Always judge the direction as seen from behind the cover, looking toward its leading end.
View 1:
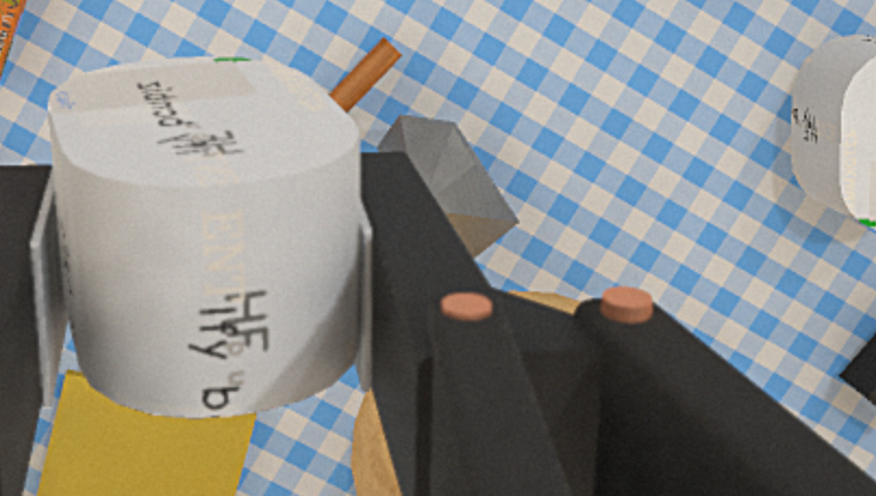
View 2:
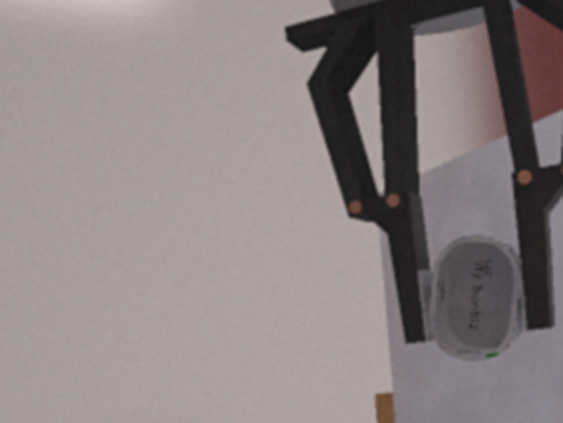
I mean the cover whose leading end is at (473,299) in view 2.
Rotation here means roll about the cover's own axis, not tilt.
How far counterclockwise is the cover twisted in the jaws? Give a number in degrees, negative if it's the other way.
+11
